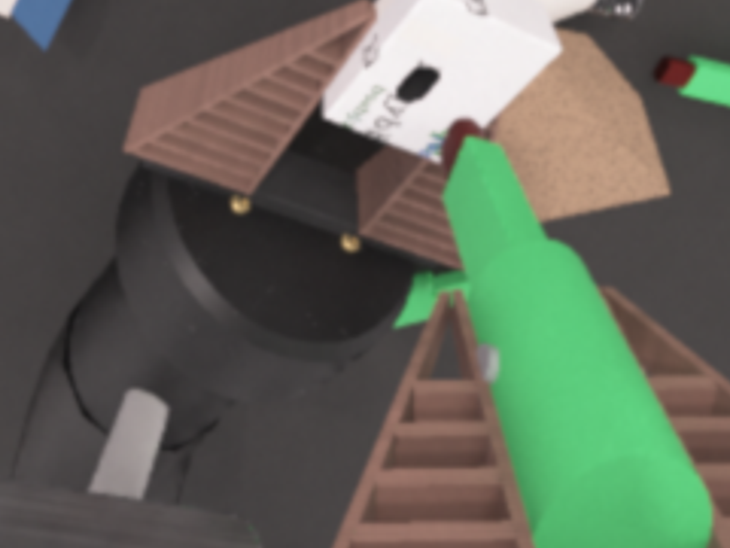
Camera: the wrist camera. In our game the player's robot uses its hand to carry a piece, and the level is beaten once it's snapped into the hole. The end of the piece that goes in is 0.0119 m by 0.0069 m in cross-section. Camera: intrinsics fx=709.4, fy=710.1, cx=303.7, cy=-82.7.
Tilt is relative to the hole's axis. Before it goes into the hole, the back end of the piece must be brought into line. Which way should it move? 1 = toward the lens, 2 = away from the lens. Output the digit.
2

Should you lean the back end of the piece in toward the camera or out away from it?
away

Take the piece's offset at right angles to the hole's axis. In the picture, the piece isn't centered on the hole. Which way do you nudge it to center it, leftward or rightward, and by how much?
Leftward, 7 mm

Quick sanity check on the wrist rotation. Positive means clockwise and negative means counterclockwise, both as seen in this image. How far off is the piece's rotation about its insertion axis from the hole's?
-11°

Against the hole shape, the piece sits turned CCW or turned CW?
CCW

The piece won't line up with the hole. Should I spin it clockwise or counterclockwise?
Spin it 11° clockwise.

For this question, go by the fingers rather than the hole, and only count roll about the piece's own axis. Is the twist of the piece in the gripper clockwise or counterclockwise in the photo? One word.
clockwise

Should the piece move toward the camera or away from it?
toward

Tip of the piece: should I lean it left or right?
Right.
